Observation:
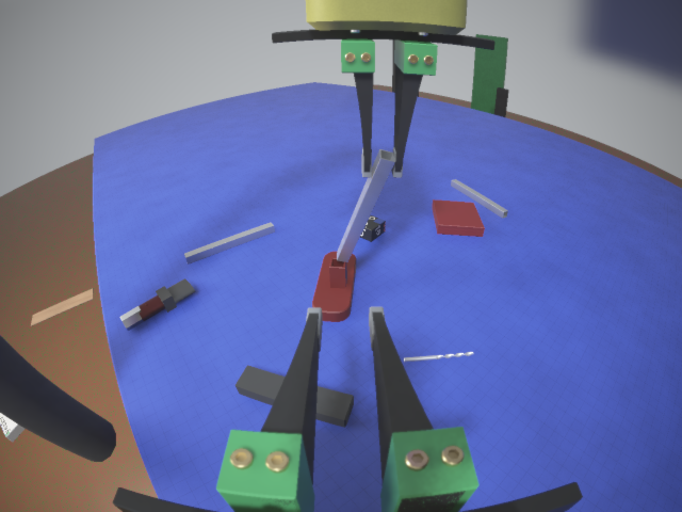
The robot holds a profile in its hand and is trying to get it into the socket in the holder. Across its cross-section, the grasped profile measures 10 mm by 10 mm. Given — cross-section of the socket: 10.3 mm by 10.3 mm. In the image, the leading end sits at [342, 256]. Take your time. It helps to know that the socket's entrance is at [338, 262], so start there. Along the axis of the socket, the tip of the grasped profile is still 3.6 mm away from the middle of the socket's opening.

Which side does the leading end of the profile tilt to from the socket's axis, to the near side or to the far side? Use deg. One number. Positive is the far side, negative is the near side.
18

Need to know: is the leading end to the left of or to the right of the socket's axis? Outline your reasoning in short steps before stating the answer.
Leading end at [342, 256], socket at [338, 262]
Gap along the axis ≈ 3.6 mm
Pushed straight in, it lands at [342, 260]
Its miss has a component of 4.6 px right
Scale that way ≈ 1.16 px/mm
Offset = 4.6 / 1.16 = 4.0 mm
=> Right

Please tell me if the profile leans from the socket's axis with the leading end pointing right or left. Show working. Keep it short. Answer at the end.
Leading end at [342, 256]
50 mm back along its center line: [359, 218]
If it were straight, that would be at [340, 204]
The difference has a component of 17.6 px right
At about 1.32 px/mm, that's 17.6 / 1.32 = 13.3 mm
Its top leans asin(13.3 / 50) = 15° that way, so its leading end points left
=> Left

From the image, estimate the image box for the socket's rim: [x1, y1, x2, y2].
[331, 258, 344, 266]

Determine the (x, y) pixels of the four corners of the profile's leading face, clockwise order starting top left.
[337, 251], [348, 253], [348, 262], [336, 260]

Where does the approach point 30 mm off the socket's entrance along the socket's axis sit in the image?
[336, 232]

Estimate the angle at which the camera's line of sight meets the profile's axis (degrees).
38 degrees

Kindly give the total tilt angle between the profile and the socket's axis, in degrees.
24 degrees
